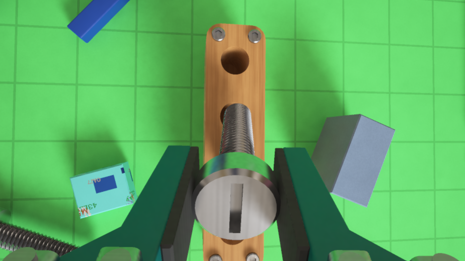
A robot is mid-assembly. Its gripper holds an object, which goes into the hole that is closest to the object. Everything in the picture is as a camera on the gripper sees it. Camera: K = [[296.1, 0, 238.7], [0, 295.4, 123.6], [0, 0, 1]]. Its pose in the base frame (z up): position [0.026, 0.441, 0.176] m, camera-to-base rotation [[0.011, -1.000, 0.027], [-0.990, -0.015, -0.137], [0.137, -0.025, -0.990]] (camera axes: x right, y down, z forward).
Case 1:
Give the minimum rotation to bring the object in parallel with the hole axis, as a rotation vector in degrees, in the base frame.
[7, 26, 0]
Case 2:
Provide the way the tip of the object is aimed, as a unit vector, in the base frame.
[0.44, -0.12, -0.89]
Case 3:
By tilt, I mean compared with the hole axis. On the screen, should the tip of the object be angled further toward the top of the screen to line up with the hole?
No
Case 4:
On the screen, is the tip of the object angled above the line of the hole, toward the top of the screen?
Yes
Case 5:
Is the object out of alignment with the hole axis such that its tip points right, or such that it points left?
right
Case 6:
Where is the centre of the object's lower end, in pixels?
[237, 115]
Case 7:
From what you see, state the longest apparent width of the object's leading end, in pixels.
26
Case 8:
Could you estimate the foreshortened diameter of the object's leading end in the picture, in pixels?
24
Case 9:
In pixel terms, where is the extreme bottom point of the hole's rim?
[234, 130]
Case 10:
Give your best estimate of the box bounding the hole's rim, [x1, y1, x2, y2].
[220, 102, 248, 130]
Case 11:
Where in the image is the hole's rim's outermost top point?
[234, 102]
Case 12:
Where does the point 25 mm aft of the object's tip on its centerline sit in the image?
[237, 141]
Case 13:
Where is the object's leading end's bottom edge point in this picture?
[237, 127]
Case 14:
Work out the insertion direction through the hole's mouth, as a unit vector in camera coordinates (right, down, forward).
[-0.14, 0.02, 0.99]
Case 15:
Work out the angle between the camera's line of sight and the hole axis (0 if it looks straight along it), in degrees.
8
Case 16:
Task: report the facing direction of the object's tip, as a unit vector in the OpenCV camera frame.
[0.00, -0.41, 0.91]
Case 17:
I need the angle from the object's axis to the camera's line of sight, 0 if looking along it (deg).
23
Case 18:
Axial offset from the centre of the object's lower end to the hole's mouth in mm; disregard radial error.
Can't tell exactly from nearly end-on: roughly 1 to 15 mm. A look from the side would settle it.
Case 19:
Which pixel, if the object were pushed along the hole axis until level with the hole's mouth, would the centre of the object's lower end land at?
[235, 116]
